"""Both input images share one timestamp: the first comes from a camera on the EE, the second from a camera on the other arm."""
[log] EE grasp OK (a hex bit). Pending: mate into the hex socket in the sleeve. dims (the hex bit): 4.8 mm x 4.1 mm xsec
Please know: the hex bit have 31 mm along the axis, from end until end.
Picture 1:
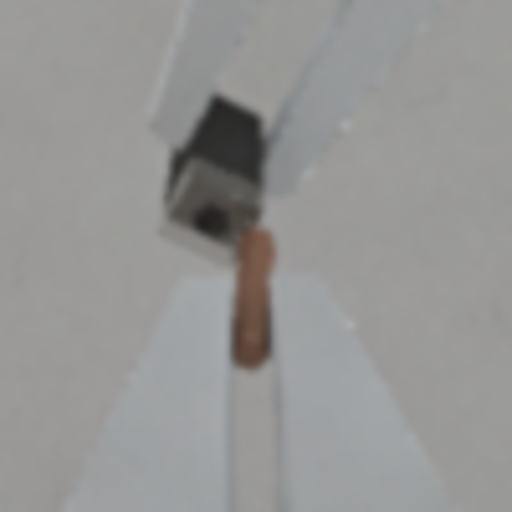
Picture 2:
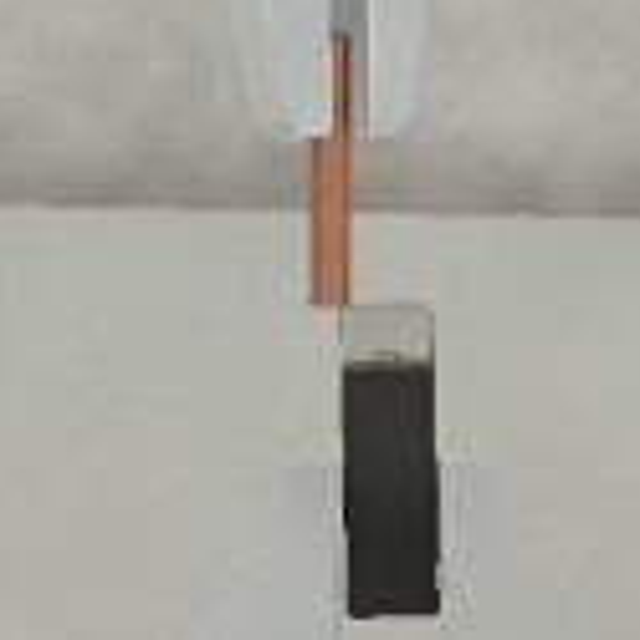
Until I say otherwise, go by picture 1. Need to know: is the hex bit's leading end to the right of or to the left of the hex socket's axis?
right
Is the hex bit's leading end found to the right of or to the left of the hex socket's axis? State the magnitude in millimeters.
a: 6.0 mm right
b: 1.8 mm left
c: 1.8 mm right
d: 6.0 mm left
a
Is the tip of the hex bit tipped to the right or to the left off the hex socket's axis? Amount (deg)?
right, 2 degrees
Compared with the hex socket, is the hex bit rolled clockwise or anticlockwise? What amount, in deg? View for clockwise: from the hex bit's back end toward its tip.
Unclear from this view: somewhere between 7 degrees clockwise and 28 degrees anticlockwise. I'd look again from closer, or from another side.
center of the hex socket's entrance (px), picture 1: (211, 224)
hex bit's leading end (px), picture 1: (258, 241)
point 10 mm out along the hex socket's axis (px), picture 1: (209, 257)
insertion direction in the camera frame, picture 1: [0.01, -0.29, 0.96]
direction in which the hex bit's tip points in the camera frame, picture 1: [0.04, -0.27, 0.96]
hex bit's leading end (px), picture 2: (329, 306)
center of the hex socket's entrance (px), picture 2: (384, 306)
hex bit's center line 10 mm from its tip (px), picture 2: (329, 218)
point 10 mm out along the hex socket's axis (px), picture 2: (382, 219)
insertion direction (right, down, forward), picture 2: [0.03, 1.00, 0.04]
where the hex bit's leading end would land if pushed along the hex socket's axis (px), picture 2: (329, 308)
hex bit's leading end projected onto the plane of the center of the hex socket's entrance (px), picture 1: (258, 241)
